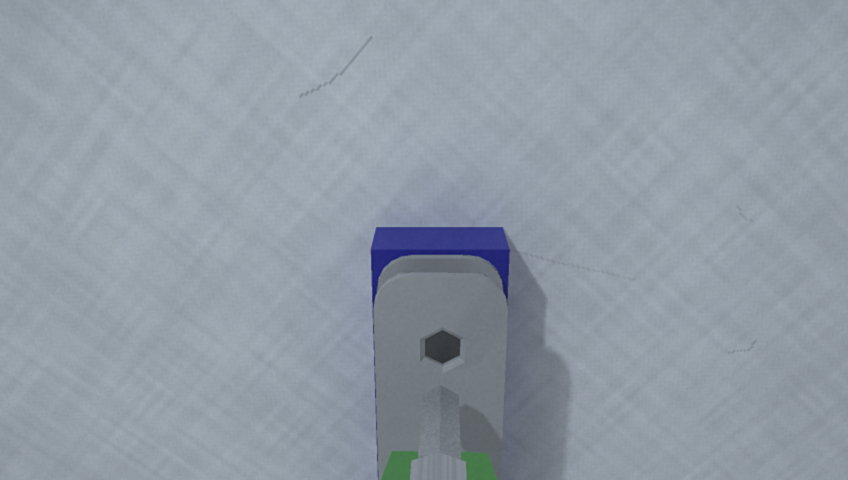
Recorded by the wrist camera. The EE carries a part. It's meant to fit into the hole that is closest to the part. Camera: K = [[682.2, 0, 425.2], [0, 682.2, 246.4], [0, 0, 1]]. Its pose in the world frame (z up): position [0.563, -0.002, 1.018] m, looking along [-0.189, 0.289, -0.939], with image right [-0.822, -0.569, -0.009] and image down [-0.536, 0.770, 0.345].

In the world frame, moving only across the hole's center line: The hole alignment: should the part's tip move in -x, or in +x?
+x
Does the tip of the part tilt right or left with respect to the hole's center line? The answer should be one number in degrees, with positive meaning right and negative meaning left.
1
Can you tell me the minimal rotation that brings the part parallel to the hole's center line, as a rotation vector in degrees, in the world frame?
[-3, -3, 0]
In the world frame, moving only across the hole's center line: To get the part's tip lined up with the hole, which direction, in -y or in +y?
-y
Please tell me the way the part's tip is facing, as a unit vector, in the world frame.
[-0.06, 0.04, -1.00]
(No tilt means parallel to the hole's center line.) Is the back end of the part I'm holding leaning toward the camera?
Yes.
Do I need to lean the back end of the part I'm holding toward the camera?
No.
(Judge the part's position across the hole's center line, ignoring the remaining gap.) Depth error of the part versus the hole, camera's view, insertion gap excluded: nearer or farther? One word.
farther
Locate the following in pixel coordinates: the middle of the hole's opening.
[442, 350]
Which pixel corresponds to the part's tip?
[440, 402]
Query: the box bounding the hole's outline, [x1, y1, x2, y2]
[424, 333, 460, 367]
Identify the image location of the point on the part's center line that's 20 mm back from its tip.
[439, 462]
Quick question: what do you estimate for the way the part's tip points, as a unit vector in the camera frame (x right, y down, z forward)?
[0.03, -0.28, 0.96]
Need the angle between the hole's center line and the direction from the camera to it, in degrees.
29 deg
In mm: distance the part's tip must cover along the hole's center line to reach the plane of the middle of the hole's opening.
7.1 mm
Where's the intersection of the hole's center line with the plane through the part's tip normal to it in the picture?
[443, 368]
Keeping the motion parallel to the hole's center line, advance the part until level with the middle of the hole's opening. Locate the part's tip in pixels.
[440, 383]
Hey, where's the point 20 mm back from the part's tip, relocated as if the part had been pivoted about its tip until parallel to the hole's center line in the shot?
[442, 468]
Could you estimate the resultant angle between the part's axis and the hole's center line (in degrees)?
4 deg
